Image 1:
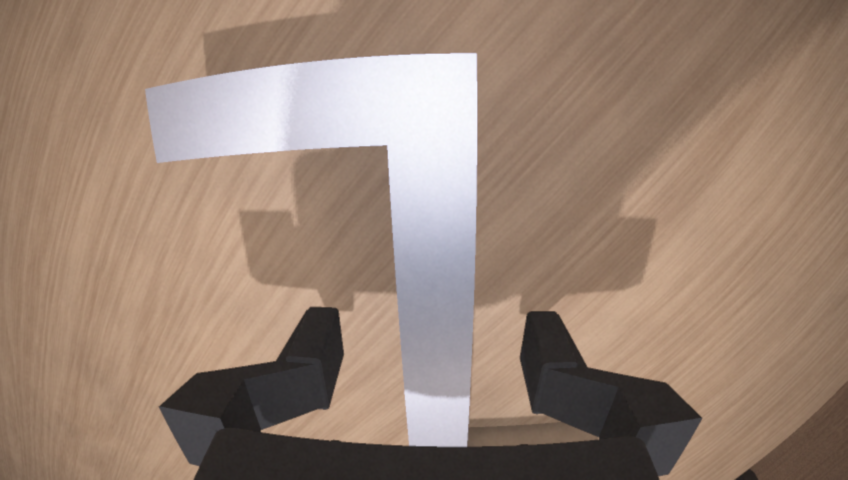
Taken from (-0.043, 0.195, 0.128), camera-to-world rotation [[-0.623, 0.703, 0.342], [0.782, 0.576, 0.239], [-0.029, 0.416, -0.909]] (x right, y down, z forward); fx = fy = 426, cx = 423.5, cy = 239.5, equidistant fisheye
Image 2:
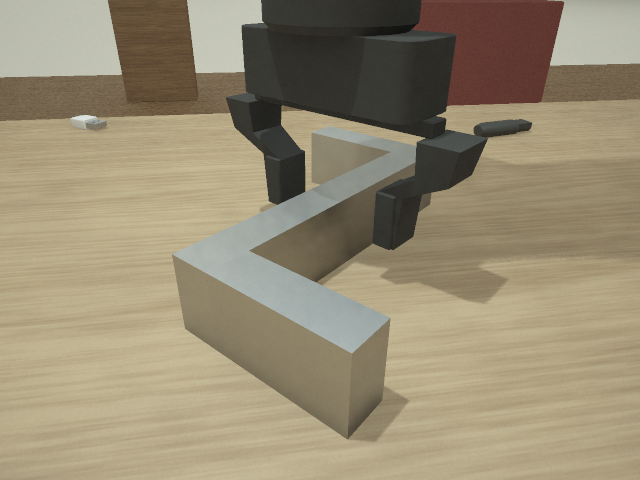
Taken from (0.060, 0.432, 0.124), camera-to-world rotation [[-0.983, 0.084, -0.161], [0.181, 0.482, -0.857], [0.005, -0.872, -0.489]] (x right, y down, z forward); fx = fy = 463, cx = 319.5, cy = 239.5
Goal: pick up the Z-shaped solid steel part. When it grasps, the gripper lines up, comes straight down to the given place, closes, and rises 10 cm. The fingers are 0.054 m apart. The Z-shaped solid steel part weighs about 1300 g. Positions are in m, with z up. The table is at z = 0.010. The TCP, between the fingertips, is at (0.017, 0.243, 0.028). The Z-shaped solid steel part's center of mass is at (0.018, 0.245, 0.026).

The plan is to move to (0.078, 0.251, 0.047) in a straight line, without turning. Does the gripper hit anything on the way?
Yes.
